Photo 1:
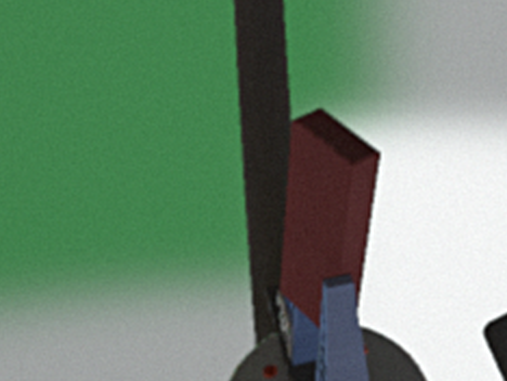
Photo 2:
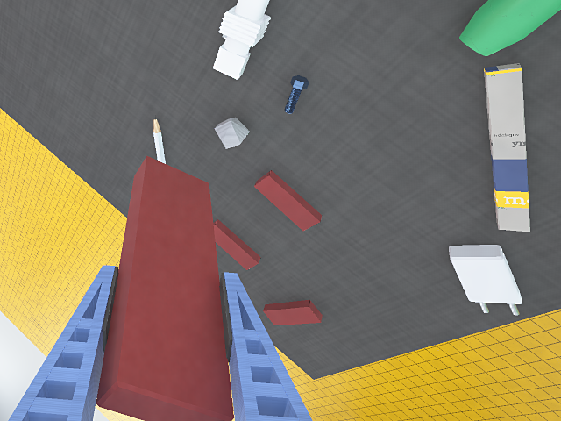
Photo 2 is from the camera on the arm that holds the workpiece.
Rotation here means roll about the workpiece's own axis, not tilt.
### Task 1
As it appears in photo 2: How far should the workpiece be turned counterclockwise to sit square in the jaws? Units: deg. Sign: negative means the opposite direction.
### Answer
26

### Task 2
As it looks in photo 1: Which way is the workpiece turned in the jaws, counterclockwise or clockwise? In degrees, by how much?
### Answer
Counterclockwise, 26°

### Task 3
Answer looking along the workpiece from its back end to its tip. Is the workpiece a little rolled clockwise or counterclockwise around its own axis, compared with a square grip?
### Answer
Clockwise
